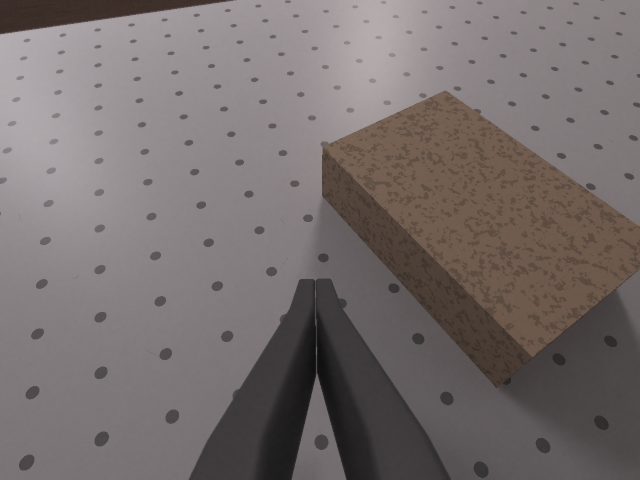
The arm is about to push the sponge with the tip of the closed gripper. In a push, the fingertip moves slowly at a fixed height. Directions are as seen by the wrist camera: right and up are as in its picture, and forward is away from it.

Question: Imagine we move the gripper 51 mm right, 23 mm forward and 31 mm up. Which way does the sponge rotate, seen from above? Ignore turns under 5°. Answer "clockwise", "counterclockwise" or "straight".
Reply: straight

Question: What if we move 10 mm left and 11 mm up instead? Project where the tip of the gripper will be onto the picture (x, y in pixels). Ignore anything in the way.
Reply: [285, 278]

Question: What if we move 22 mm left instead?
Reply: [248, 311]
